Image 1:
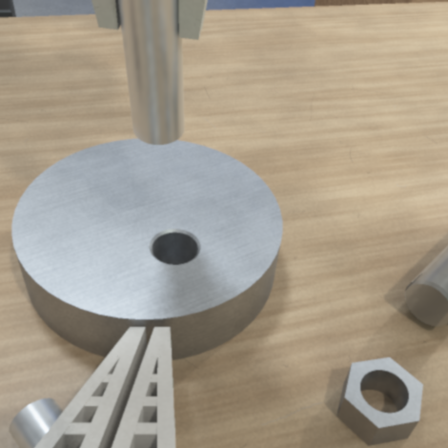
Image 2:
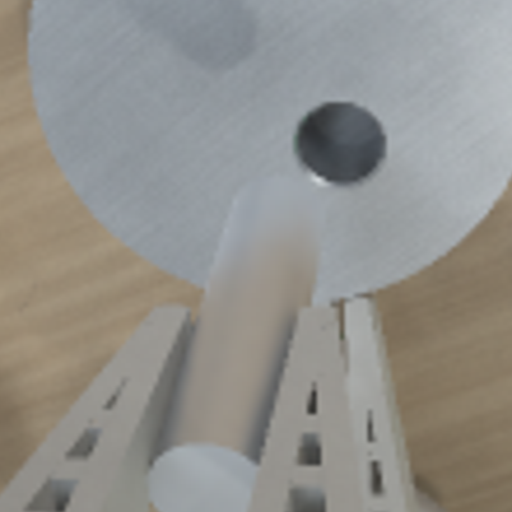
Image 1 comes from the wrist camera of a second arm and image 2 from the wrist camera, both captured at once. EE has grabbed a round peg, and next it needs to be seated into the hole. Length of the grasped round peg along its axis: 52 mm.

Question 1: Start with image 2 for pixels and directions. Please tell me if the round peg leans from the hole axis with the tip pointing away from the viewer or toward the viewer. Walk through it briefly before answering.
Tip at (279, 218)
50 mm back along its center line: (213, 478)
If it were straight, that would be at (213, 435)
The difference has a component of 43.4 px away from the viewer
At about 8.26 px/mm, that's 43.4 / 8.26 = 5.3 mm
Its rear end leans asin(5.3 / 50) = 6° that way, so its tip points toward the viewer
So: Toward

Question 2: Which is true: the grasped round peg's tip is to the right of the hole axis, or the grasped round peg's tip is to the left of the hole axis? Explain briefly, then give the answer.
Tip at (279, 218), hole at (340, 146)
Gap along the axis ≈ 36.0 mm
Pushed straight in, it lands at (309, 121)
Its miss has a component of 36.1 px to the left
Scale that way ≈ 6.46 px/mm
Offset = 36.1 / 6.46 = 5.6 mm
So: Left

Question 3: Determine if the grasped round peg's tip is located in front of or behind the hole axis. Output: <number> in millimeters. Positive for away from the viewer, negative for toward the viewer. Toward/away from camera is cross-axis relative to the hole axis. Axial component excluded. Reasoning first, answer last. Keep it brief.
Image 2: tip at (279, 218), hole at (340, 146)
Image 1: tip at (158, 127), hole at (175, 246)
Let g be the gap along the axis, d the offset away from image 2's camera, and s the offset to the right in image 2
s ≈ -5.6 mm
In image 2 it looks 10.9 mm out along the axis: 0.37 g + 0.93 d + 0.03 s = 10.9
In image 1 it looks 29.0 mm out along the axis: 0.71 g - 0.63 d - 0.32 s = 29.0
Solving: g = 36.1 mm, d = -2.5 mm
So: -2.5
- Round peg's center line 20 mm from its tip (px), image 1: (153, 53)
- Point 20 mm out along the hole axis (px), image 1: (174, 192)
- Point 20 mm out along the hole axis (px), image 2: (327, 197)
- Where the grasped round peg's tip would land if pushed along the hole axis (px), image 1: (161, 234)
